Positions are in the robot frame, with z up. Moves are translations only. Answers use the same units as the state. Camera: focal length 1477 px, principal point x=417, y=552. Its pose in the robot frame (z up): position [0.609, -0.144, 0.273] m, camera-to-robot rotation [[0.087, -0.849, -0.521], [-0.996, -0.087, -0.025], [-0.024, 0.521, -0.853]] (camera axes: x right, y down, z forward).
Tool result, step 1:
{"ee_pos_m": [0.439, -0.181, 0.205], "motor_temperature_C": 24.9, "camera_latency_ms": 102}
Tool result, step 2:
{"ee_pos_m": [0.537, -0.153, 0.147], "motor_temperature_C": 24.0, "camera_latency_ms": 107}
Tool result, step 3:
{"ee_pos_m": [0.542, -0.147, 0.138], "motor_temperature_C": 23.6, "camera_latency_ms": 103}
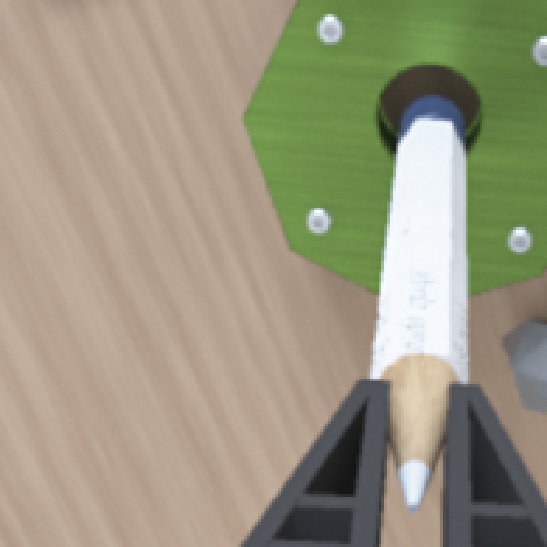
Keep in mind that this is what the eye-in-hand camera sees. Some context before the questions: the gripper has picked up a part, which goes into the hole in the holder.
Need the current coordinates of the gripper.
[0.542, -0.147, 0.138]
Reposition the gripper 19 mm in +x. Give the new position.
[0.561, -0.147, 0.138]
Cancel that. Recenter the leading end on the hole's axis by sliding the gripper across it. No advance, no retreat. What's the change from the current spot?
[0.001, 0.001, 0.000]
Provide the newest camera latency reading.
103 ms
